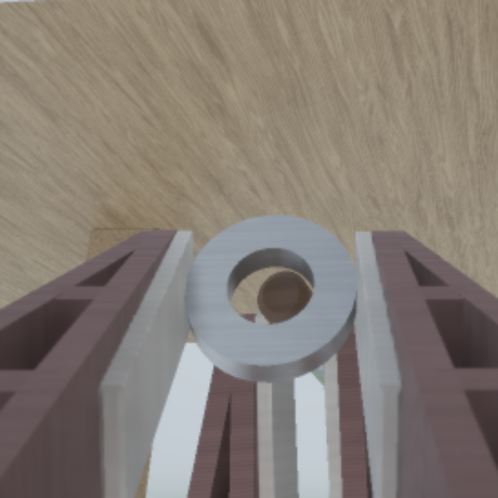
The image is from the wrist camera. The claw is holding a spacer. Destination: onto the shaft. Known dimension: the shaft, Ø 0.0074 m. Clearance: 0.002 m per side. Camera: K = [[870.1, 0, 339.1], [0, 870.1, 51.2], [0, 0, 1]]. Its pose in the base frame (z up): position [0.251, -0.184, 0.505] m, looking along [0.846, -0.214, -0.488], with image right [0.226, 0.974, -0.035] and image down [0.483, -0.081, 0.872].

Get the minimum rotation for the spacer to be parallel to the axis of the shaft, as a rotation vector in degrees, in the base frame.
[-1, 13, 10]

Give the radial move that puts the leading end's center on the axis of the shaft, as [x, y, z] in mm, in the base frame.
[0.2, -0.2, -2.4]

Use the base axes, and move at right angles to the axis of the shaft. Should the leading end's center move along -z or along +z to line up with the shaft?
-z

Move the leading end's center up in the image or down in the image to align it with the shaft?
up

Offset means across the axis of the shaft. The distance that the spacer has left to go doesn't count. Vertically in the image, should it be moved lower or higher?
Higher

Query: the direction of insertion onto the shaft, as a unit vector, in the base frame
[1.00, 0.00, 0.09]

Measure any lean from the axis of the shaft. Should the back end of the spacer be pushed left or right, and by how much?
Left, 11°

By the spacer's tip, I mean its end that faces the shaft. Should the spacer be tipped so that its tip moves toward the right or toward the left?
Its tip should move toward the right.

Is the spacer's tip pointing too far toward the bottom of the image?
Yes

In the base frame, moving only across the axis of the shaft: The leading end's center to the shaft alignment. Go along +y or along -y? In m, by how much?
-y, 0.0002 m

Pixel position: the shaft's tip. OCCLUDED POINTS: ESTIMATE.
x=280, y=293

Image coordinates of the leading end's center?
x=273, y=303

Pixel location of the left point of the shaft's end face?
x=262, y=295

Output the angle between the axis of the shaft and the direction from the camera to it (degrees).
25°

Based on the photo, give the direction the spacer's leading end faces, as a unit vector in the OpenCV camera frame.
[0.02, 0.74, 0.67]

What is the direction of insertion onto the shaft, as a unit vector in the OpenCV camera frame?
[0.22, 0.56, 0.80]

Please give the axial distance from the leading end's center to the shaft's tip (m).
0.0032 m

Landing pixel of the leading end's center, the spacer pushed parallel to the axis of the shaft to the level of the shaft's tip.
x=280, y=311
